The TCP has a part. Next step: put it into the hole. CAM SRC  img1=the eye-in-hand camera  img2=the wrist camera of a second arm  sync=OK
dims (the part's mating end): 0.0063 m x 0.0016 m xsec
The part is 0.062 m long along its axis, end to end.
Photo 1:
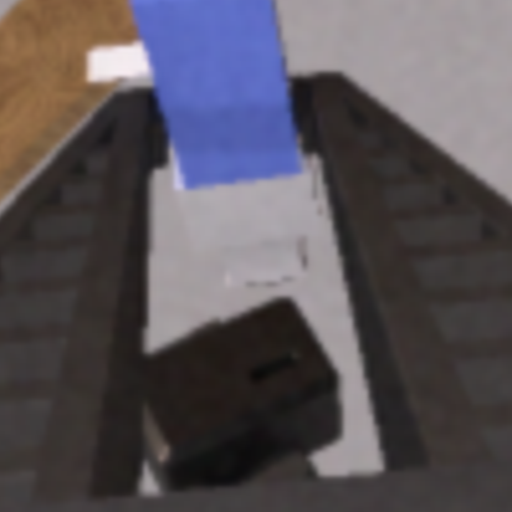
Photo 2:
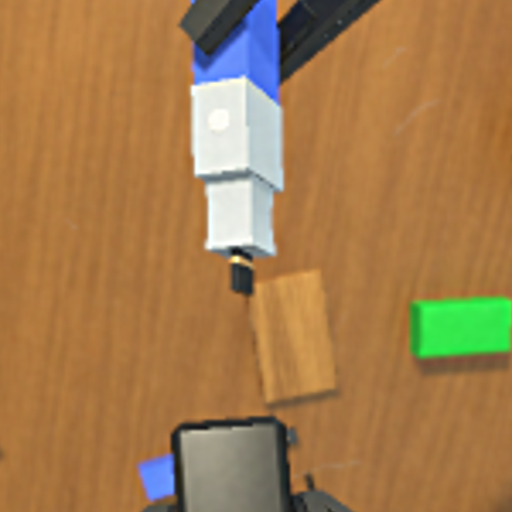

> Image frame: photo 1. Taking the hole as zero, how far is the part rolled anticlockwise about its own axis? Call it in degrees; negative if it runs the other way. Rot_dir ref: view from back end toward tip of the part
-21.7

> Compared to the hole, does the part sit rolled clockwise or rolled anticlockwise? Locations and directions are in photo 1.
Clockwise

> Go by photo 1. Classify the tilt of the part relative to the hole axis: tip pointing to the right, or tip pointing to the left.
Right

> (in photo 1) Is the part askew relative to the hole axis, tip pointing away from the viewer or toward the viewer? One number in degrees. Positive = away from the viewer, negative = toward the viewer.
5.1
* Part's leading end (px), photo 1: (270, 278)
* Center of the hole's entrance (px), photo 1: (273, 366)
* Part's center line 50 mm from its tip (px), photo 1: (213, 33)
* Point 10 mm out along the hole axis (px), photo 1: (270, 326)
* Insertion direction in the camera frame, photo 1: [0.02, 0.57, 0.82]
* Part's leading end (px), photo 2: (242, 293)
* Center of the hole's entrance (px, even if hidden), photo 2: (246, 437)
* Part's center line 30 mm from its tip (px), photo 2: (237, 95)
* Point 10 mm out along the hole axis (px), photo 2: (241, 373)
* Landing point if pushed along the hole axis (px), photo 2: (254, 436)
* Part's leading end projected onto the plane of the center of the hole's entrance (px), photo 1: (278, 373)
